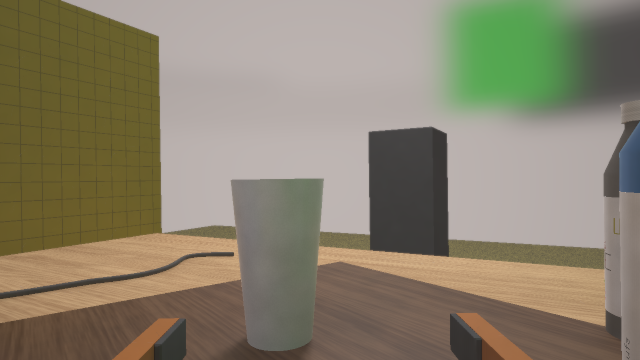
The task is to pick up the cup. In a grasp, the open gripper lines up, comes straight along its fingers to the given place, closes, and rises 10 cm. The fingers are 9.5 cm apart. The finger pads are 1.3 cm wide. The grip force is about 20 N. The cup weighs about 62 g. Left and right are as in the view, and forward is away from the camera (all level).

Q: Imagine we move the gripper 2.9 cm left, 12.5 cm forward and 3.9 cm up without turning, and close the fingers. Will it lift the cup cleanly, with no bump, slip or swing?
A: Yes.

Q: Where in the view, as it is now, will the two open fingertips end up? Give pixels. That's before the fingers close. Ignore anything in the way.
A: (206, 206) and (345, 204)

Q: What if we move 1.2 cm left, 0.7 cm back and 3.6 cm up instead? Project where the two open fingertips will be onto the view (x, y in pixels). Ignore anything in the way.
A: (144, 240) and (420, 235)

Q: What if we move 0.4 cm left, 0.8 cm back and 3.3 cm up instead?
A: (165, 250) and (445, 245)
